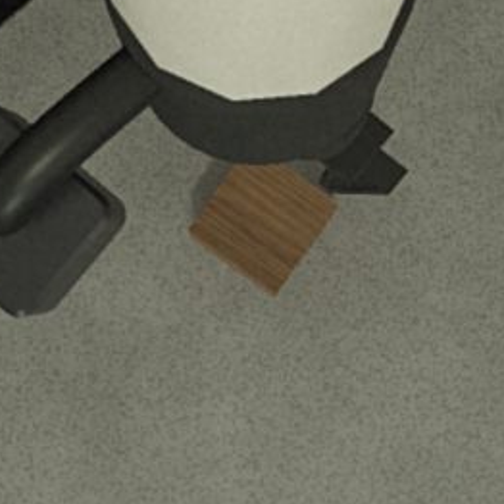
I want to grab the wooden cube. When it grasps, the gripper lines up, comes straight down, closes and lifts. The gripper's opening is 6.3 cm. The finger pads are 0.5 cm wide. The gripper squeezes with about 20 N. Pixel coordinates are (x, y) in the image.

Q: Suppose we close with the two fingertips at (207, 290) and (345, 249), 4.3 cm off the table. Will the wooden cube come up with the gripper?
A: No.
